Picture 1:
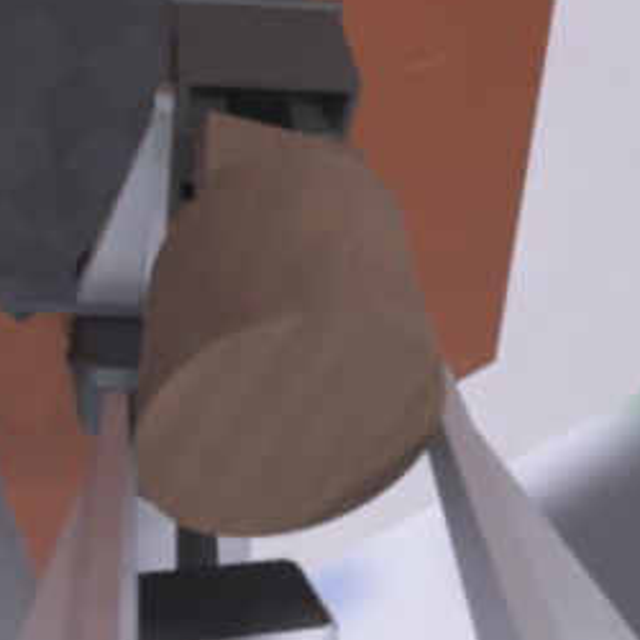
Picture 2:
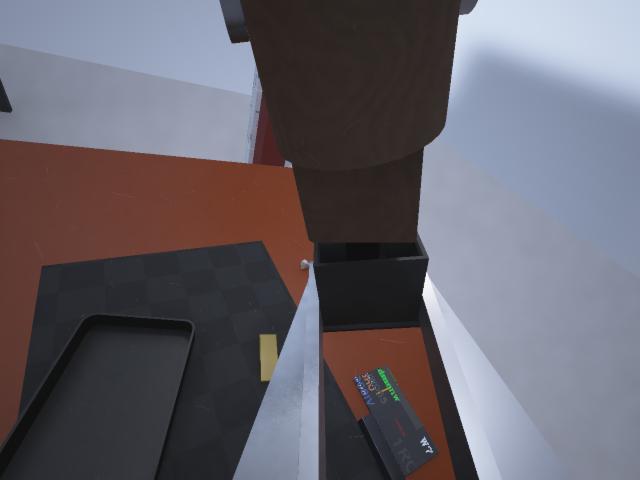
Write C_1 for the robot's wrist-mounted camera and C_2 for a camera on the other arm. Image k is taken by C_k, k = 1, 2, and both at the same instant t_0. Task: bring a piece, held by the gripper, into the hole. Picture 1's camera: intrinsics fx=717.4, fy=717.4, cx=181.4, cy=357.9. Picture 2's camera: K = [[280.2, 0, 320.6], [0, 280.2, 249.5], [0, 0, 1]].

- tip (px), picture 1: x=259, y=191
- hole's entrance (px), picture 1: x=258, y=160
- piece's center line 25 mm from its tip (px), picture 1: x=266, y=278
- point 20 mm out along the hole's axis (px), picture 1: x=267, y=224
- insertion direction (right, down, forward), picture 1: [-0.02, -0.77, 0.64]
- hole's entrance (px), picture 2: x=363, y=229
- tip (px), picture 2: x=364, y=215
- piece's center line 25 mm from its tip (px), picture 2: x=359, y=135
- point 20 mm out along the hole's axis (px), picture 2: x=363, y=174
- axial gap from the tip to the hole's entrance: 7.2 mm
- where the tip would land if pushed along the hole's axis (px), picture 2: x=364, y=233
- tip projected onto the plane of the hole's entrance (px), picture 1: x=256, y=169
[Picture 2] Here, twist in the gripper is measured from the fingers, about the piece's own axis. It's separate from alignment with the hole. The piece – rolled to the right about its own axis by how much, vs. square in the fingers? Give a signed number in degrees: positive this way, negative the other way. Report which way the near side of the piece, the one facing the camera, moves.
-19.7
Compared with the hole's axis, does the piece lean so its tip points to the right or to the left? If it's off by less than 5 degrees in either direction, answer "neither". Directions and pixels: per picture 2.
neither
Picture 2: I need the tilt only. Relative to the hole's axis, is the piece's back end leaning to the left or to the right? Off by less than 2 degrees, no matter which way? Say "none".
left
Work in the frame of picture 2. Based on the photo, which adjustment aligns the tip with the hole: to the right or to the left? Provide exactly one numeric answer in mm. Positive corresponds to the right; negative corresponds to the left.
-0.2
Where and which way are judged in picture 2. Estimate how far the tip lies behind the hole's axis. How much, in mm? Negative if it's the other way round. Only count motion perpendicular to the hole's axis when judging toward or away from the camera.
-2.2
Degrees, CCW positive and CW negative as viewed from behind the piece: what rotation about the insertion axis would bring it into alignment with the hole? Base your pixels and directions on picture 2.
10.7°
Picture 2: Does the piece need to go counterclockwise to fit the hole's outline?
Yes
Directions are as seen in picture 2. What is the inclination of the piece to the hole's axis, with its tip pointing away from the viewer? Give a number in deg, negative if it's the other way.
0.0
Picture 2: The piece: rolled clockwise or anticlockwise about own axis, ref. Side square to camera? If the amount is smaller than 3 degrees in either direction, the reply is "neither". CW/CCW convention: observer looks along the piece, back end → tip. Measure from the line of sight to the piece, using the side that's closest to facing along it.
clockwise
